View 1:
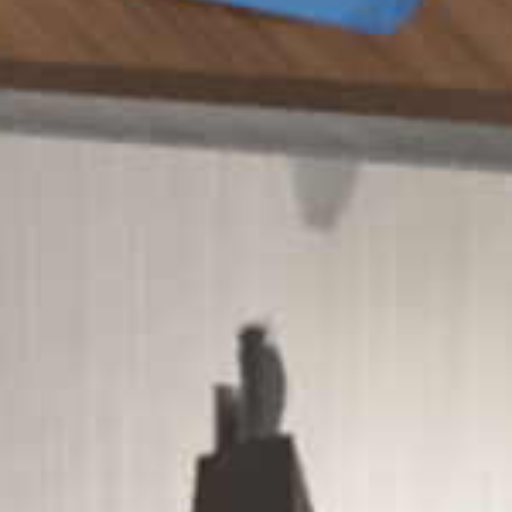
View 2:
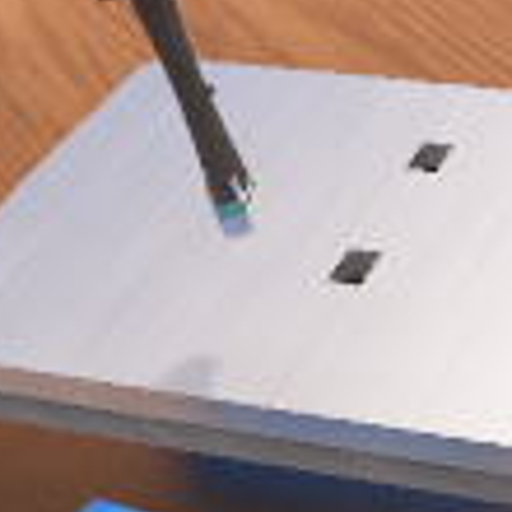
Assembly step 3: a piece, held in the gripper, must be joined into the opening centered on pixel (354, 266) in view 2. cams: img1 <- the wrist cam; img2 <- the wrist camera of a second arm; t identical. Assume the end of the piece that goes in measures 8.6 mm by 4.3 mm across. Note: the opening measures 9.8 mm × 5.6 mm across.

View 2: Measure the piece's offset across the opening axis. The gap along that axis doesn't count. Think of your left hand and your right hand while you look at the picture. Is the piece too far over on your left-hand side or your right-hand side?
It's too far over on the left-hand side.
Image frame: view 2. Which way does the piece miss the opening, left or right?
left
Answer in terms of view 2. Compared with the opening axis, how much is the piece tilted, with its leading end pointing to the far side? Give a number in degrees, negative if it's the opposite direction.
-6.7
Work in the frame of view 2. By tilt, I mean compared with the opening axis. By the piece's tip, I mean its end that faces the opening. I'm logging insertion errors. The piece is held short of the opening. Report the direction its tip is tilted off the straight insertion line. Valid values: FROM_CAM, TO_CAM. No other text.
TO_CAM
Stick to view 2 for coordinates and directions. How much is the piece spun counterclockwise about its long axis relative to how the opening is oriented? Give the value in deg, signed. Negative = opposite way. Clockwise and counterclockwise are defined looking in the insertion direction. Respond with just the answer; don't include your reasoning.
14.9
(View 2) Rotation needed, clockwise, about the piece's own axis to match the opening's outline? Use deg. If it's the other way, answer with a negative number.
14.9
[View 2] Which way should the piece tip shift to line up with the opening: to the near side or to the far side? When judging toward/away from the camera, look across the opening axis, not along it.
far side
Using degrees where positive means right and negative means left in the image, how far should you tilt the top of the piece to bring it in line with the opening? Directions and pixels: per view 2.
15.4°
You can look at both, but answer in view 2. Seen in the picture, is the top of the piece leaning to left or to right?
left
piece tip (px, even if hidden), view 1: (262, 351)
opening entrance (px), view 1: (232, 419)
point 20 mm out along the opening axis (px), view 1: (181, 487)
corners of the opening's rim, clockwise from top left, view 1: (212, 382), (251, 387), (251, 456), (212, 451)
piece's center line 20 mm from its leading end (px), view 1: (261, 421)
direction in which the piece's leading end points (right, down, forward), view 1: [-0.03, -0.15, 0.99]
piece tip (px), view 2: (246, 224)
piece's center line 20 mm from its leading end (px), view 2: (194, 99)
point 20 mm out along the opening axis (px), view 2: (345, 149)
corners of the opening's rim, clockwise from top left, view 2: (348, 248), (383, 252), (360, 286), (325, 281)
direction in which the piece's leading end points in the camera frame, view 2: [0.30, 0.82, 0.49]
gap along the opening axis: 15.7 mm
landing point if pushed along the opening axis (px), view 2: (257, 318)
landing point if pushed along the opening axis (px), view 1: (296, 307)
